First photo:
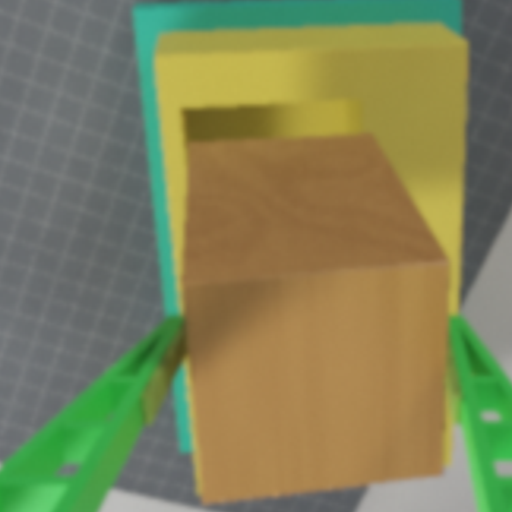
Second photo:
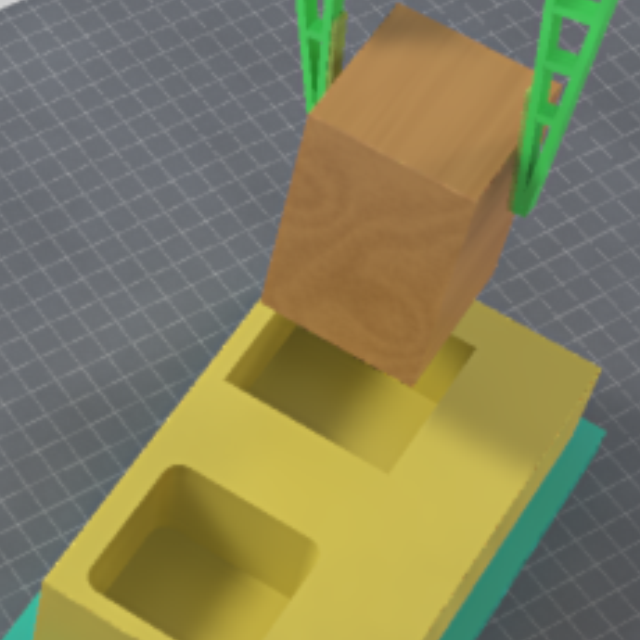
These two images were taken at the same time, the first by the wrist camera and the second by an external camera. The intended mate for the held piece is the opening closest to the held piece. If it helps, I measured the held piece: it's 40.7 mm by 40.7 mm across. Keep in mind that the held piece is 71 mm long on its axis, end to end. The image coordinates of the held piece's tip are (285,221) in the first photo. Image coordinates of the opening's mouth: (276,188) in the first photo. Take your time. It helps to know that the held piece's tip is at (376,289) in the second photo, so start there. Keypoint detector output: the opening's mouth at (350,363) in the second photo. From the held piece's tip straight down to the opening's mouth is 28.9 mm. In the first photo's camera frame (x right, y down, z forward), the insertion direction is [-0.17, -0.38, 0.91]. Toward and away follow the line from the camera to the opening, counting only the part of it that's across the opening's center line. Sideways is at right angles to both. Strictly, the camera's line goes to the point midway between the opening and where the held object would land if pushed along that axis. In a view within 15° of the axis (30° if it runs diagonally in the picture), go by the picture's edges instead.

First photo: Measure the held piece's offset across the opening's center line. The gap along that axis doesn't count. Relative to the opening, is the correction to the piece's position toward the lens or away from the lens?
Away from the lens

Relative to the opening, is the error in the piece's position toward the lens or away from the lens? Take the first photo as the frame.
Toward the lens

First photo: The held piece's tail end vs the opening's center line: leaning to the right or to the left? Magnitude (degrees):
0°

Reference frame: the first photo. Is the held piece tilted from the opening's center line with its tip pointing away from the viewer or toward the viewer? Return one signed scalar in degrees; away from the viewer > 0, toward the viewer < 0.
0
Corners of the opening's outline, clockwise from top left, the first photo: (180,107), (361,98), (363,260), (195,273)
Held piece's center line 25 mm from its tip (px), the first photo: (295,267)
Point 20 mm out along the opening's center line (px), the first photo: (282,216)
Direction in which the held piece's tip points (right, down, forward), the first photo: [-0.17, -0.38, 0.91]
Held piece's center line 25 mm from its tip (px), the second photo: (396,225)
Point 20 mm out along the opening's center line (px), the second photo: (365,316)
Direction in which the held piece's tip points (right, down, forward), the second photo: [-0.02, 0.61, 0.79]
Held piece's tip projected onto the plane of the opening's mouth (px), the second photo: (355,357)
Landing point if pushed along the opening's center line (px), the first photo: (276,180)

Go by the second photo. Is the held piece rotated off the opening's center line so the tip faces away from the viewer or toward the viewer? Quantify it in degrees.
0°
